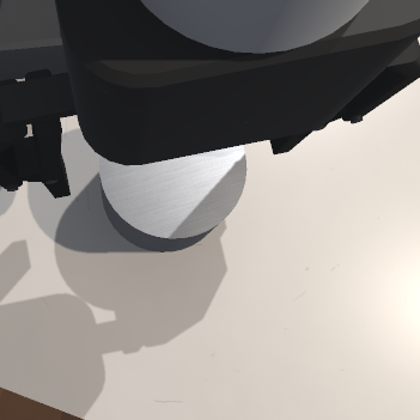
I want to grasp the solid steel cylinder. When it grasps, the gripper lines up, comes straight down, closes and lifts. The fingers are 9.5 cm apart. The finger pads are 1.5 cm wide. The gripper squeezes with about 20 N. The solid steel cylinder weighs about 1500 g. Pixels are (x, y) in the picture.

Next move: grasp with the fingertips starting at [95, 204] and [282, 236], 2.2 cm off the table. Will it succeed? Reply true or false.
false
